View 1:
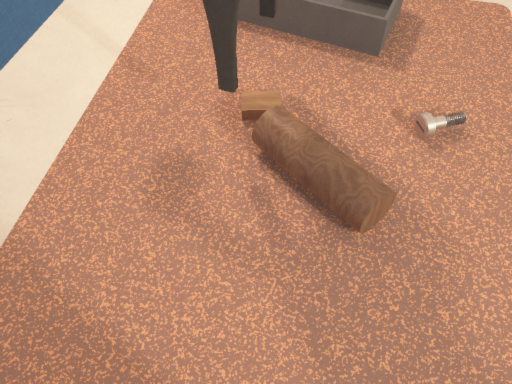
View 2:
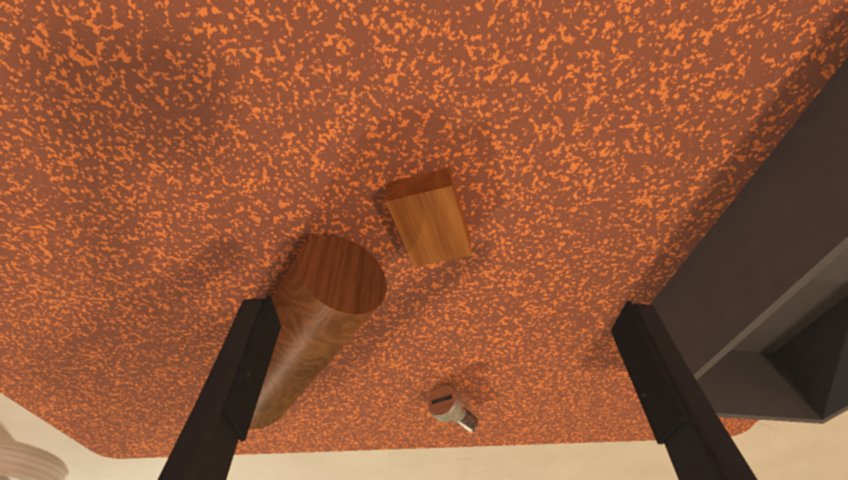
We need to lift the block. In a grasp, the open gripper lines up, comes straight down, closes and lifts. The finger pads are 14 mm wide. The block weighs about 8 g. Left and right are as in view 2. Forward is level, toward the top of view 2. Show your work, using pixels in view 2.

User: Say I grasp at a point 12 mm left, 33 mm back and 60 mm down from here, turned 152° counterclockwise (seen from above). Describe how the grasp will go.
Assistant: Open fingertips: (308, 211) and (502, 290)
Their height above the table: 6 mm
Way in: clear.
The fingers overlap it by 7 mm from their tips.
They meet a corner or a slope.
That's too steep for friction to hold.
Answer: It slips out as the fingers close.
